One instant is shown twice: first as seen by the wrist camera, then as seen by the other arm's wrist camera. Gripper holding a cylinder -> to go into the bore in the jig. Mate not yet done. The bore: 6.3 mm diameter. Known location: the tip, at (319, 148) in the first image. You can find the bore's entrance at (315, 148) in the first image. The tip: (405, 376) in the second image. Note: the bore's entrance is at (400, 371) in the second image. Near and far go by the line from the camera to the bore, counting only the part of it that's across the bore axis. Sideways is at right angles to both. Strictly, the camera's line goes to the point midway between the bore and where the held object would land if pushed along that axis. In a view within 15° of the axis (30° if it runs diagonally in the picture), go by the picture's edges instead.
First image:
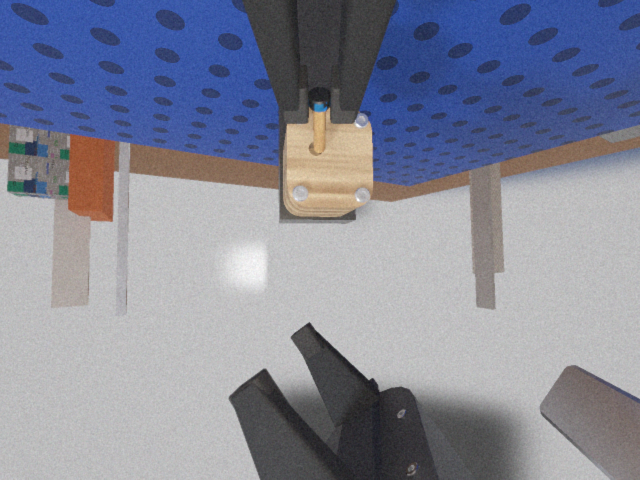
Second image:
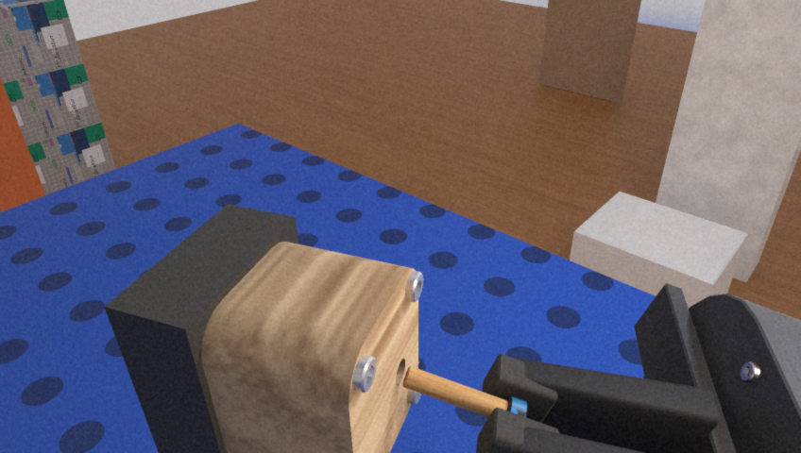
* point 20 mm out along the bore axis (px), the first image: (324, 129)
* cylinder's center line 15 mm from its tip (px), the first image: (319, 123)
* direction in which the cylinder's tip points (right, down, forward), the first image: [0.00, 0.35, 0.94]
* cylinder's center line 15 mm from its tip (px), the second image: (467, 398)
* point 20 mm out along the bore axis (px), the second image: (485, 394)
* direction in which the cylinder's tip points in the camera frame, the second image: [-0.94, -0.34, -0.02]
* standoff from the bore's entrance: 1.8 mm
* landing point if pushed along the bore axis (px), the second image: (398, 374)
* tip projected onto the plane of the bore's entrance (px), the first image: (318, 150)

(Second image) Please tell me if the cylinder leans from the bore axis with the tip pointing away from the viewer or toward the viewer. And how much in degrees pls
20° toward

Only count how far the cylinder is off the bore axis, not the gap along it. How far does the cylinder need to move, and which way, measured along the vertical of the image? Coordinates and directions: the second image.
0.6 mm toward the top

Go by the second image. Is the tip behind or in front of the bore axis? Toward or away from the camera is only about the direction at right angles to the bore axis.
in front

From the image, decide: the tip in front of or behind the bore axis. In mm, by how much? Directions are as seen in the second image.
1.2 mm in front
